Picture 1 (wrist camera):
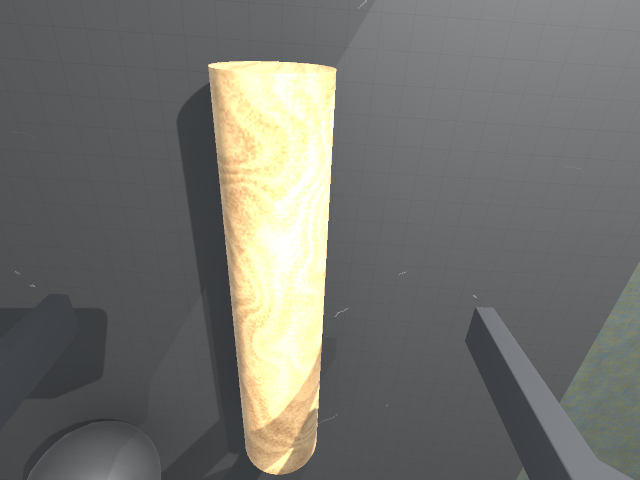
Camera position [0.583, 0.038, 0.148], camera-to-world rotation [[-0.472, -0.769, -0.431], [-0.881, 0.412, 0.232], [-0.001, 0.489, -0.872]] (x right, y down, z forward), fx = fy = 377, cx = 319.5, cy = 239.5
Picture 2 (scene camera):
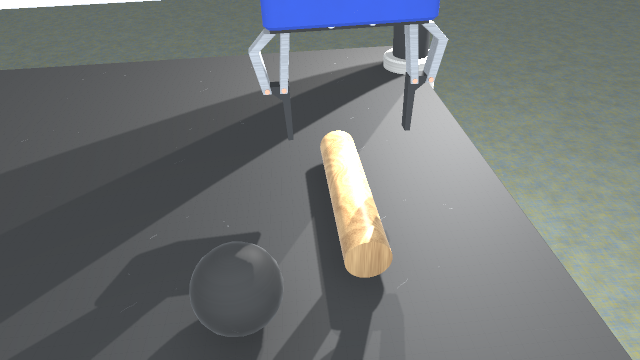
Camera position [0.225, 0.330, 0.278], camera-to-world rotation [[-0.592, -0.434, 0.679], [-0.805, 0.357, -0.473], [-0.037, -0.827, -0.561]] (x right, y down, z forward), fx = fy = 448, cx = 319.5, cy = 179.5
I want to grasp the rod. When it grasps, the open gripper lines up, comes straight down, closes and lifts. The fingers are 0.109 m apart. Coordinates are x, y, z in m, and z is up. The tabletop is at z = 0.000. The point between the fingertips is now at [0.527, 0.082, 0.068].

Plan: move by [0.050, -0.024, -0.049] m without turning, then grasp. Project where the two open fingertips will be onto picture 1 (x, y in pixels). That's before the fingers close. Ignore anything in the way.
[99, 73] and [443, 87]

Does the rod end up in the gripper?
Yes

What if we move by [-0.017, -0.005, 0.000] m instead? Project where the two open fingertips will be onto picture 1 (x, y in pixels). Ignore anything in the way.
[132, 346] and [504, 357]

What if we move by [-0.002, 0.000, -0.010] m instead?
[100, 295] and [460, 307]

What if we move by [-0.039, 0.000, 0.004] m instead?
[162, 407] and [511, 416]
